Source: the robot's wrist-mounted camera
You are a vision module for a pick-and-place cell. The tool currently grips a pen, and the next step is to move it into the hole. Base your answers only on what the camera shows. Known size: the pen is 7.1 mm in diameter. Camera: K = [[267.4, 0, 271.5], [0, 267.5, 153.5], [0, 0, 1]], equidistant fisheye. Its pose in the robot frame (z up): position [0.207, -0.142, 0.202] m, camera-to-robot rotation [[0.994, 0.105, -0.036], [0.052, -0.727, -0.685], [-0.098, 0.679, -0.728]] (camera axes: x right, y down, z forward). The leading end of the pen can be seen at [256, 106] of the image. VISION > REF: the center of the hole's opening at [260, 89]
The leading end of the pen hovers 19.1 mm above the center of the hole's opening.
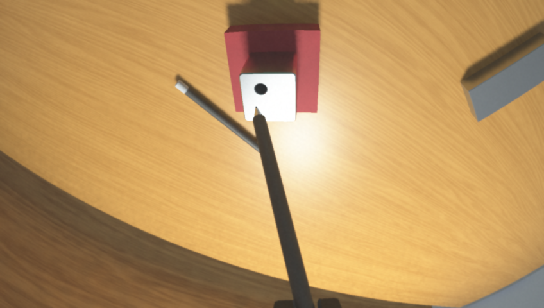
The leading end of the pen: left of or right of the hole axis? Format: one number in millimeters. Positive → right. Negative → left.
-0.1

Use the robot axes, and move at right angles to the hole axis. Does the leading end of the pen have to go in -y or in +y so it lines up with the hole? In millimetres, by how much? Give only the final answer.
+y, 0.1 mm

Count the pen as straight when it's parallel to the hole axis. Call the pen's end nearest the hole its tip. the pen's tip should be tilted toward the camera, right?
no

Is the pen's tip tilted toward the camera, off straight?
Yes.

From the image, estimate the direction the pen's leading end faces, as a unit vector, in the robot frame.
[-0.31, 0.20, -0.93]

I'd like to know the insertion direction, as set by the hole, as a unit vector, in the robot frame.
[0.00, 0.00, -1.00]

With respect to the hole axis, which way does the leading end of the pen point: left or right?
left

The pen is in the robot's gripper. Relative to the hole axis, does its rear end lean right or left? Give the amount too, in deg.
right, 20°
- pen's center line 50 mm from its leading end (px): [275, 186]
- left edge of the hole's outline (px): [254, 87]
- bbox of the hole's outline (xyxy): [254, 83, 267, 94]
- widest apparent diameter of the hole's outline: 12 px
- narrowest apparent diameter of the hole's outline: 11 px
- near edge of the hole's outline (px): [262, 84]
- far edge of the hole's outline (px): [259, 94]
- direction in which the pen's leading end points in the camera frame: [-0.20, -0.81, 0.56]
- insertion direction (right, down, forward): [0.10, -0.68, 0.73]
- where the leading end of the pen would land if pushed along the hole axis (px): [260, 89]
